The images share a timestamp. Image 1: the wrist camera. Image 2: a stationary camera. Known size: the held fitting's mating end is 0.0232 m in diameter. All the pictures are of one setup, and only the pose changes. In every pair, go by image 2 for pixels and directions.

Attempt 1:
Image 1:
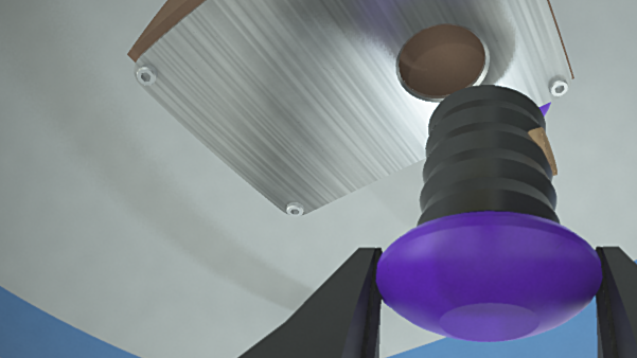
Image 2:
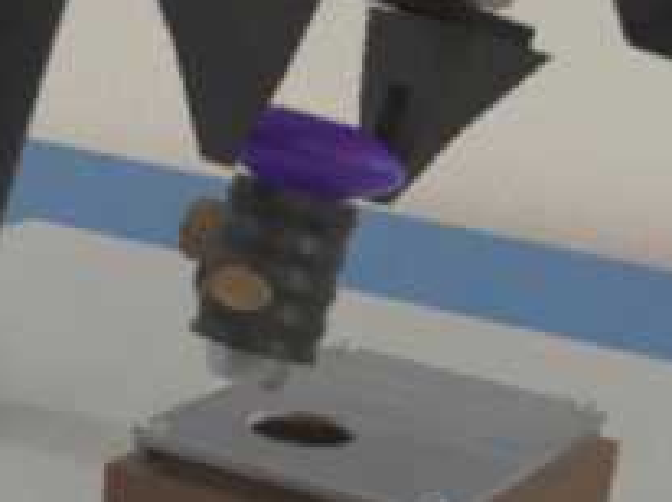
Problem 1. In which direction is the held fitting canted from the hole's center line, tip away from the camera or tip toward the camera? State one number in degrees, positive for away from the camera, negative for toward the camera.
-9

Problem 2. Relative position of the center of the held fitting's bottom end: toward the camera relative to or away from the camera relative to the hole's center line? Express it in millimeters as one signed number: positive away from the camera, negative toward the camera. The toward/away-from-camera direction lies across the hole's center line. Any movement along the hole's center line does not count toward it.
1.7

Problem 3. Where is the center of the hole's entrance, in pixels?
(302, 428)

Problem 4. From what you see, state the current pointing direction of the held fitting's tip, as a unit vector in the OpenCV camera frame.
[-0.27, 0.93, 0.26]

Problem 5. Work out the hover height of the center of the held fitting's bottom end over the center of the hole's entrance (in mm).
10.3 mm

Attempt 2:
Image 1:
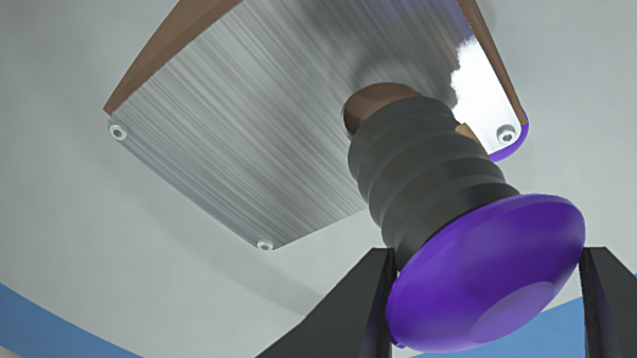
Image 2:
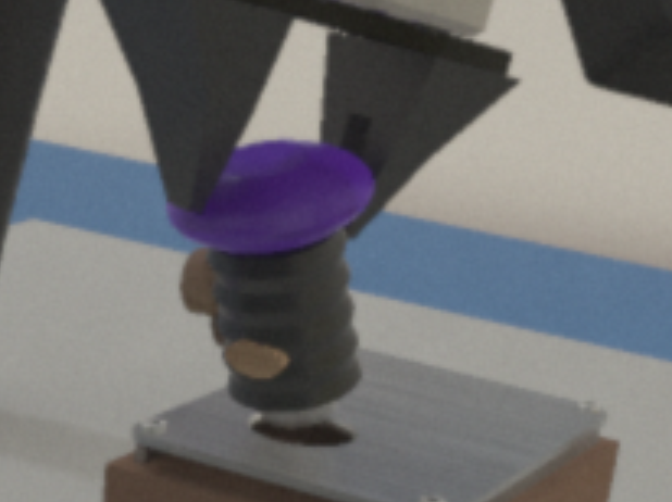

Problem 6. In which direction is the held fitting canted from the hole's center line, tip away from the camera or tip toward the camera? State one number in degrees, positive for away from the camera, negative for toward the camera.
13

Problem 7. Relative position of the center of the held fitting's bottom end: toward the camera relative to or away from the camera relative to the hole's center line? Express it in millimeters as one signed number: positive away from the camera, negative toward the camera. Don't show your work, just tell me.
-1.4

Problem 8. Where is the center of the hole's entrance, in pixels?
(302, 428)

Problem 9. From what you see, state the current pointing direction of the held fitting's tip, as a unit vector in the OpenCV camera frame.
[0.14, 0.80, 0.58]

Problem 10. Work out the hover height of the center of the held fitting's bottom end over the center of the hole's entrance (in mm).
5.3 mm

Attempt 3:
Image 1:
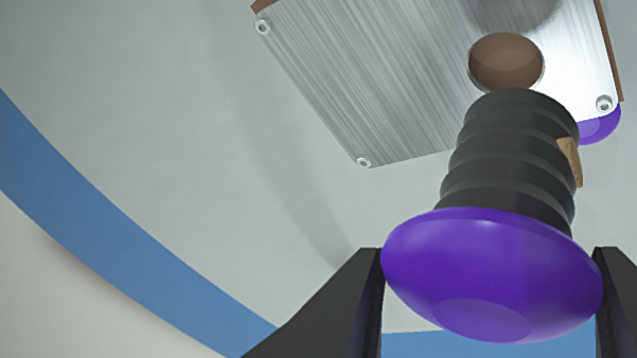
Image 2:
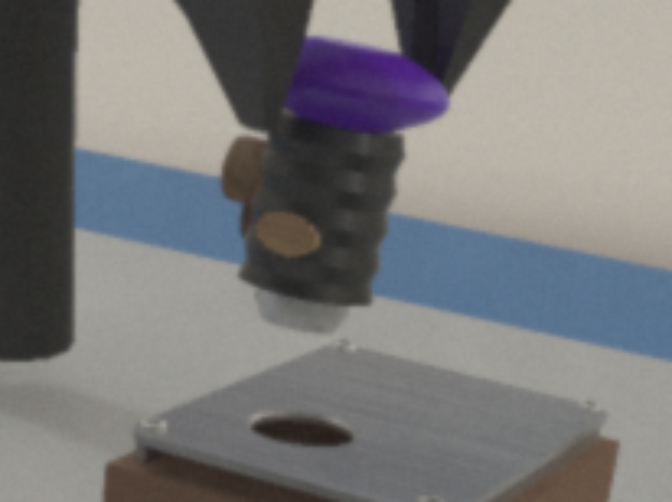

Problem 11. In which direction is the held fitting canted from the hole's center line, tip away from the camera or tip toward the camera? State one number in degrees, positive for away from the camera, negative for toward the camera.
-4

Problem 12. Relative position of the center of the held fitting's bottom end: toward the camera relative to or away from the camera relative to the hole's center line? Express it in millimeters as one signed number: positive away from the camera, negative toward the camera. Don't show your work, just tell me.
-5.4

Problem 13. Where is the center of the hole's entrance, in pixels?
(302, 428)

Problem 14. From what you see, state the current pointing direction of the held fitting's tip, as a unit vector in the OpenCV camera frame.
[-0.19, 0.92, 0.34]

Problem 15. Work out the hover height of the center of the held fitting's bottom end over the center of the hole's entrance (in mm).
27.9 mm

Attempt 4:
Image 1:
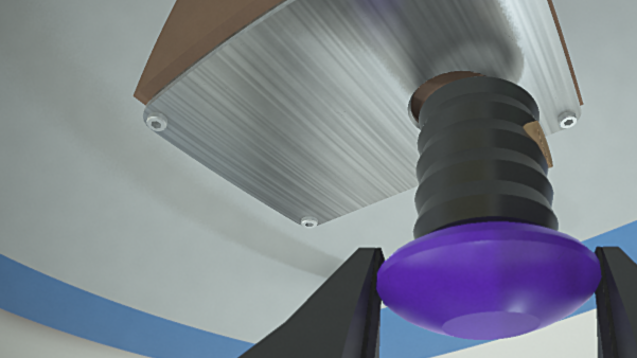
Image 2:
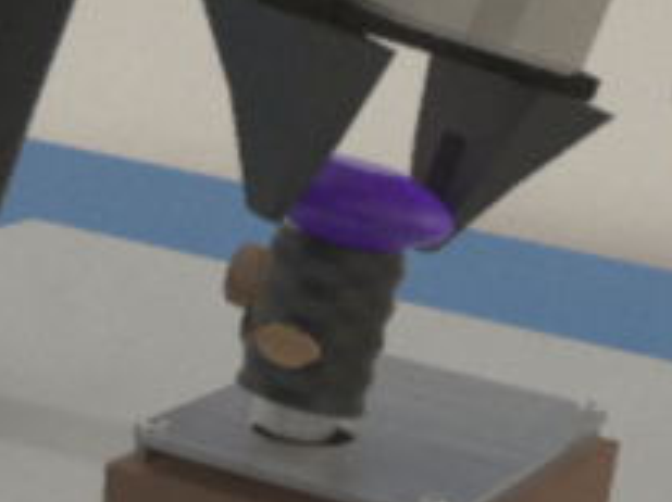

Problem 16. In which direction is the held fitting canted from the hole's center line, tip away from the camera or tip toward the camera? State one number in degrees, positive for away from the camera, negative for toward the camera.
-4

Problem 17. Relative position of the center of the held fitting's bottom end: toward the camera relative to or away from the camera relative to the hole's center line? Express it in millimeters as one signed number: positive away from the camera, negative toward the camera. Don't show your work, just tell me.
-6.5

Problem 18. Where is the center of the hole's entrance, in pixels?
(302, 428)

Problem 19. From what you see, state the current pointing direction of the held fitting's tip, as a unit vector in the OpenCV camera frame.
[-0.25, 0.91, 0.33]

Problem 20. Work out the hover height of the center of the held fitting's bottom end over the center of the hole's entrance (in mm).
1.6 mm
